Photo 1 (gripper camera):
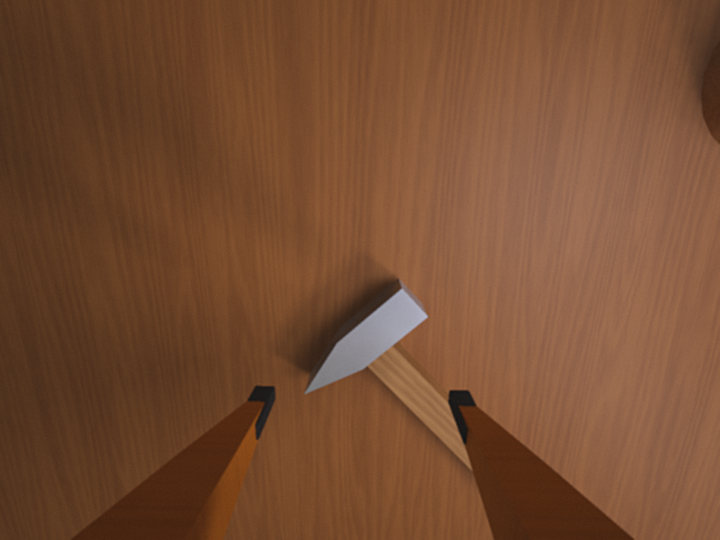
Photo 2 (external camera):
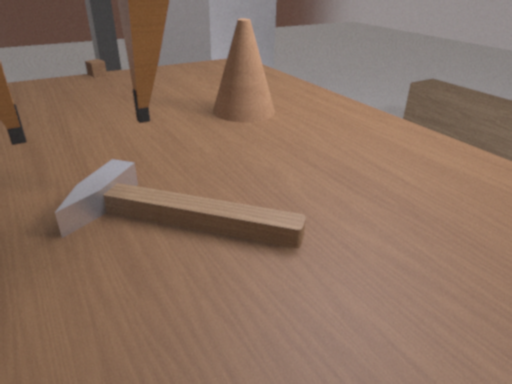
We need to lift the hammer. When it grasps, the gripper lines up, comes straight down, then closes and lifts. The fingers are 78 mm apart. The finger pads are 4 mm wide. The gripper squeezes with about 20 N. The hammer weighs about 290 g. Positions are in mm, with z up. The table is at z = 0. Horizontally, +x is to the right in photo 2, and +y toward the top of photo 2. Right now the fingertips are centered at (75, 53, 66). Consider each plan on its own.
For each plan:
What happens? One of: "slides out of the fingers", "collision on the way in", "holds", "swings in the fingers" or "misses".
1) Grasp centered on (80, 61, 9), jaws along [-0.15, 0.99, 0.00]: holds
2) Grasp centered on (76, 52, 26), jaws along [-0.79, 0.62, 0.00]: misses
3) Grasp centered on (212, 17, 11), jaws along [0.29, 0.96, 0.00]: swings in the fingers
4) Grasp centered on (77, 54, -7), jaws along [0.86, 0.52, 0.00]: collision on the way in
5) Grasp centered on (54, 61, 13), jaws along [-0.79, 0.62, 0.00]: holds
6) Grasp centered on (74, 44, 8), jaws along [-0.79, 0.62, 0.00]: holds
